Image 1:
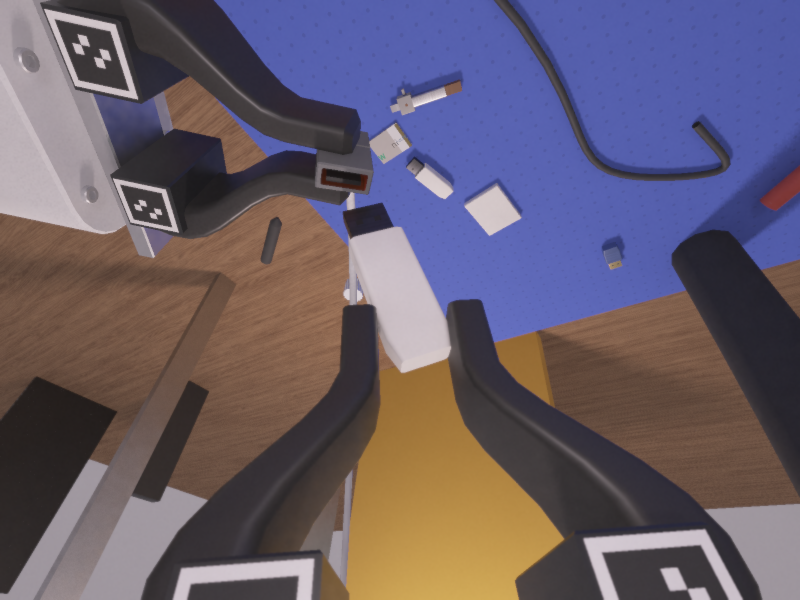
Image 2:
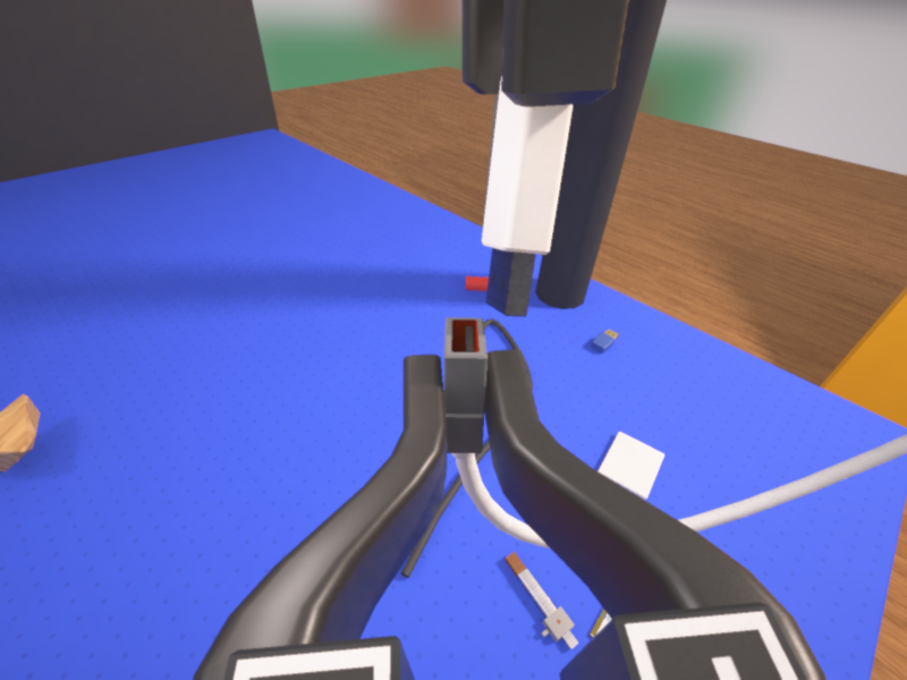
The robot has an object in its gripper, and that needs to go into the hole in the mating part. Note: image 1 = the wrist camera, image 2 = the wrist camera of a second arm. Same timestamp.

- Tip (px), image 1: (362, 211)
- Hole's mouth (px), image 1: (344, 179)
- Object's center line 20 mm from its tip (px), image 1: (385, 264)
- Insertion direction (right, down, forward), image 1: [-0.12, -0.74, 0.66]
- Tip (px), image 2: (504, 310)
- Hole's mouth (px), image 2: (464, 334)
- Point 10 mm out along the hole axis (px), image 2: (465, 286)
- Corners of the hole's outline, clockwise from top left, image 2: (452, 319), (477, 319), (479, 352), (451, 352)
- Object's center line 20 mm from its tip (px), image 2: (519, 206)
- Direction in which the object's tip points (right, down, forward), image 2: [-0.10, 0.96, 0.26]
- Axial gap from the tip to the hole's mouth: 2.1 mm
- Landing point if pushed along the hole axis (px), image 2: (504, 319)
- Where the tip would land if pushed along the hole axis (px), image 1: (362, 207)

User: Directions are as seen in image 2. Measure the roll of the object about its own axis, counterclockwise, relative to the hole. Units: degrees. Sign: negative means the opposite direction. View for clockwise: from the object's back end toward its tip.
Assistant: +14

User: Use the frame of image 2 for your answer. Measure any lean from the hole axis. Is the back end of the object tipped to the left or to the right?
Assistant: right

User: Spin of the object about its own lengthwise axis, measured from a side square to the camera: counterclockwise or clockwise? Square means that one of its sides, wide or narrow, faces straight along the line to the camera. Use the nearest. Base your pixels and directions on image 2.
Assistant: Counterclockwise

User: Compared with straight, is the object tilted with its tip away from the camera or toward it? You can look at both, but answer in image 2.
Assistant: It's tilted with its tip toward the camera.

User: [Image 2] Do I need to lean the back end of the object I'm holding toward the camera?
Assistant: Yes.

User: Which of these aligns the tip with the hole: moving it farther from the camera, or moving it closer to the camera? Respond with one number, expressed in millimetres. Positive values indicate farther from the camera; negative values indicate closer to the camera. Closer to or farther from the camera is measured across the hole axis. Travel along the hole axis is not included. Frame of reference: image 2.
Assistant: -7.1
